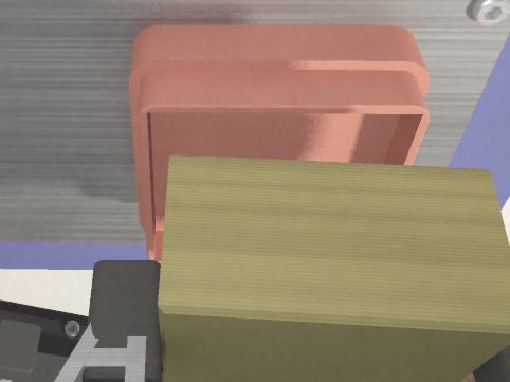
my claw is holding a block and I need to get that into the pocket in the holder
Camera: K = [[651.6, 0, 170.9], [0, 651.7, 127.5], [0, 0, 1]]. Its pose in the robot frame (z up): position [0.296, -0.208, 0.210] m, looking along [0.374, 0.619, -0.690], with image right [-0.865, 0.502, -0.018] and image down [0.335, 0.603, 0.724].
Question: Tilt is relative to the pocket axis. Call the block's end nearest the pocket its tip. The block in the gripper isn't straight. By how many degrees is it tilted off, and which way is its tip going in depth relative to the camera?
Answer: 8°, tip toward the camera
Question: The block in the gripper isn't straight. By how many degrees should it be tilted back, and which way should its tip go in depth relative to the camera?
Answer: 8°, tip away from the camera
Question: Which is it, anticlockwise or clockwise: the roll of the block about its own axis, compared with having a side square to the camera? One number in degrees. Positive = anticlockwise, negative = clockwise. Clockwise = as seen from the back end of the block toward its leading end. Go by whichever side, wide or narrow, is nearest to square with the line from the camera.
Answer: -10
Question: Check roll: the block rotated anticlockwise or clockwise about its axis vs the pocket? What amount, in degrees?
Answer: 0°
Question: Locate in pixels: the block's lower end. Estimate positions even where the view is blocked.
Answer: (303, 229)
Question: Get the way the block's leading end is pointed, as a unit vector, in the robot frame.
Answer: [-0.12, -0.10, -0.99]
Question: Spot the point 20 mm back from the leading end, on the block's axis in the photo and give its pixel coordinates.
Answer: (310, 353)
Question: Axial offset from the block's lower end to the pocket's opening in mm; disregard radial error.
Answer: 12 mm
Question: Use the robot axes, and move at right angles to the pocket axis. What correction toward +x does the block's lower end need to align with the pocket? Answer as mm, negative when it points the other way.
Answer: +7
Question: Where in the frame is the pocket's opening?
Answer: (270, 197)
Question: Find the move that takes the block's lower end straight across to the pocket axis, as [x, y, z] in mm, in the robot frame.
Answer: [6.9, 4.8, 0.0]
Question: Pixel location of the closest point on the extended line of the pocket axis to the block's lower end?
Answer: (276, 254)
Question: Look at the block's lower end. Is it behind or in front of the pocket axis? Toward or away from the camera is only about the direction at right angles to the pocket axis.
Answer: In front
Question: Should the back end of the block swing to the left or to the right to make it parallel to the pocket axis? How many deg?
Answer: Right, 4°
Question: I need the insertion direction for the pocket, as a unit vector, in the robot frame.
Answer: [0.00, 0.00, -1.00]
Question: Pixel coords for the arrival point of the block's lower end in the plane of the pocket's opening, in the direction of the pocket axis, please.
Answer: (295, 171)
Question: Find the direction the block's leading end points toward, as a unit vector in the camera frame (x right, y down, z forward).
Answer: [0.07, -0.82, 0.57]
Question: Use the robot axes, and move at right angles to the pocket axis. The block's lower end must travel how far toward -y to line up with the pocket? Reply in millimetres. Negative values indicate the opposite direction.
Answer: -5
